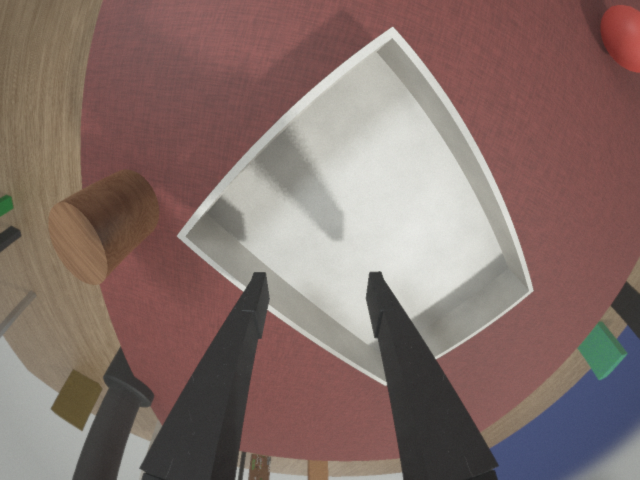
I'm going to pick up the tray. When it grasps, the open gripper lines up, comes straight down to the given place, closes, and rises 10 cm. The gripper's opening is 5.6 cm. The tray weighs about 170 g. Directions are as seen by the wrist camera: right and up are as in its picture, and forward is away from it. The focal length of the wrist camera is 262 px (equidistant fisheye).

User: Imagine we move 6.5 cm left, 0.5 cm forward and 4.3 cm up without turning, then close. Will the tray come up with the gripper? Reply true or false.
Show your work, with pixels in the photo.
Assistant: Open fingertips: (173, 214) and (255, 211)
Their height above the table: 1.4 cm
Way in: clear.
The fingers overlap it by 2.3 cm from their tips.
Width at the pads: 2.0 cm
Once gripped, the pads press on it about 15° from head-on.
Weight: about 170 g
Center of mass: (388, 250), 12.1 cm horizontally from the middle of where it's gripped
The pads can hold that.
Answer: true
